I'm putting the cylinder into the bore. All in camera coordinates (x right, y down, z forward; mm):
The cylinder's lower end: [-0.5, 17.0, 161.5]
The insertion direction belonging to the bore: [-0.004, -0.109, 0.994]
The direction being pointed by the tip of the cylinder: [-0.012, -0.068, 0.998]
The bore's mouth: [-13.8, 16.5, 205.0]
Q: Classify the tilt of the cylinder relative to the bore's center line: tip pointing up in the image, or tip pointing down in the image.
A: down
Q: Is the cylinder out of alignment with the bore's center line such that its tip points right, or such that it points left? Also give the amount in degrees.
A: 0 degrees
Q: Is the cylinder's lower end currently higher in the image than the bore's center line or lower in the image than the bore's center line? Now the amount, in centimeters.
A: higher, 0.43 cm
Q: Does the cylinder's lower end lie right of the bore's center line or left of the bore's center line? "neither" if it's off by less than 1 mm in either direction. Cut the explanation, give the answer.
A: right
